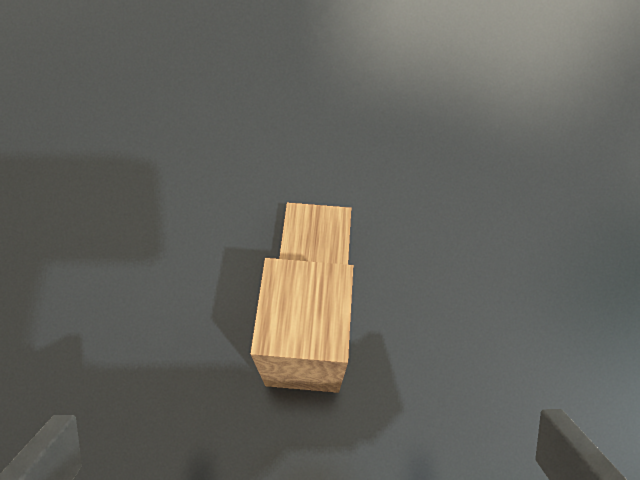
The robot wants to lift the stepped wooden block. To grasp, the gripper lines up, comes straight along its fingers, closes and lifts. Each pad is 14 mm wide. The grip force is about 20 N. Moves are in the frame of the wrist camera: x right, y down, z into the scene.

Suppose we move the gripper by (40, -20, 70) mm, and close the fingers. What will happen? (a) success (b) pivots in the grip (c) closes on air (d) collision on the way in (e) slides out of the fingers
d

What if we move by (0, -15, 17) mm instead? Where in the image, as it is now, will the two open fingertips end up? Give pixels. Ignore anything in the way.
(114, 355) and (506, 351)
